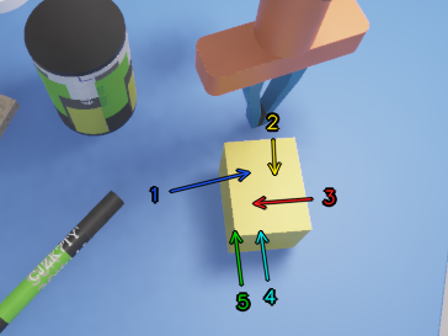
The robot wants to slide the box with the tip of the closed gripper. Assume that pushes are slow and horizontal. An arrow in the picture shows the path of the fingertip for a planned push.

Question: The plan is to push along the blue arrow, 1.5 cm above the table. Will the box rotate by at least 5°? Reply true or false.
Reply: true
